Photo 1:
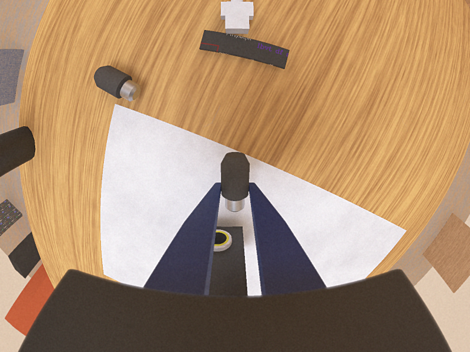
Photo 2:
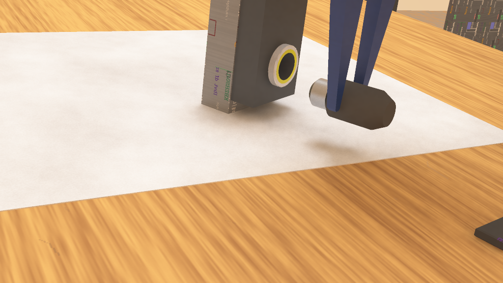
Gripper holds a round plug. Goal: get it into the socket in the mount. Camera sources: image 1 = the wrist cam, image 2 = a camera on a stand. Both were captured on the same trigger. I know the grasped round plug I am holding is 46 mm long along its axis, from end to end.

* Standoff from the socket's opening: 30 mm
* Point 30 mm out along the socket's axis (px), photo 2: (330, 80)
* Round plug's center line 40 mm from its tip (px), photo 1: (235, 161)
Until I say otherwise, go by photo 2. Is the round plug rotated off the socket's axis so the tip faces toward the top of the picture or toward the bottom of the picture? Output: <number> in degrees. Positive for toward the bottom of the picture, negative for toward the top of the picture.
1
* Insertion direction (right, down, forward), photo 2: [-0.80, -0.31, 0.52]
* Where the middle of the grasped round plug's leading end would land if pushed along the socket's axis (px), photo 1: (234, 235)
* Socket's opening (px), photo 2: (286, 66)
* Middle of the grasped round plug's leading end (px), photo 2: (314, 91)
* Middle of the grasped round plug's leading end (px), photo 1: (234, 208)
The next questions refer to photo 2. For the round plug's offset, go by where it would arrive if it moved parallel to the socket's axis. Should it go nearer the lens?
No
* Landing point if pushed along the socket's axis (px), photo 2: (270, 76)
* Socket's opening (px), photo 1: (217, 238)
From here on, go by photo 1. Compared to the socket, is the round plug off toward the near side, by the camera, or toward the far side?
Toward the far side, 3 mm.
